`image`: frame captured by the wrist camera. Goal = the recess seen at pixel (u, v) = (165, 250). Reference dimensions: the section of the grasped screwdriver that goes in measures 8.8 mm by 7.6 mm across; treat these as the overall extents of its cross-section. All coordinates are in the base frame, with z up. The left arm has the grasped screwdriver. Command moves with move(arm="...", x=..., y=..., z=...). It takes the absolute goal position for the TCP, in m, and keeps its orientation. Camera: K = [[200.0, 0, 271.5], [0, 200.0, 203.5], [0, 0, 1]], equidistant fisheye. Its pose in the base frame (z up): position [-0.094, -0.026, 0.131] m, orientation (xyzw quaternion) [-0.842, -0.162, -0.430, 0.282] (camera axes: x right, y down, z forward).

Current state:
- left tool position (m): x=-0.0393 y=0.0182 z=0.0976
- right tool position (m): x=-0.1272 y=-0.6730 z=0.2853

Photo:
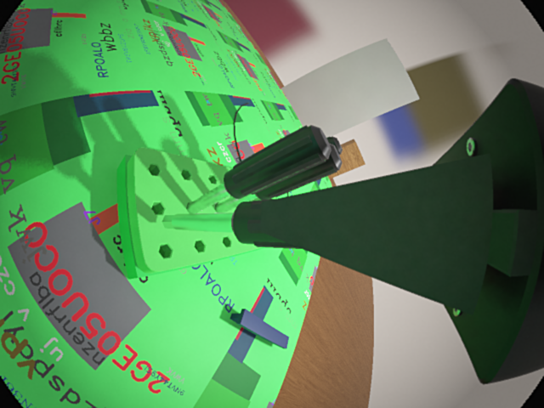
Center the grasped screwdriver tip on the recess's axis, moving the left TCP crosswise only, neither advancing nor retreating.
move(arm="left", x=-0.0311, y=0.0048, z=0.0976)

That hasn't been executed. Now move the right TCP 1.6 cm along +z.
move(arm="right", x=-0.1272, y=-0.6730, z=0.3013)
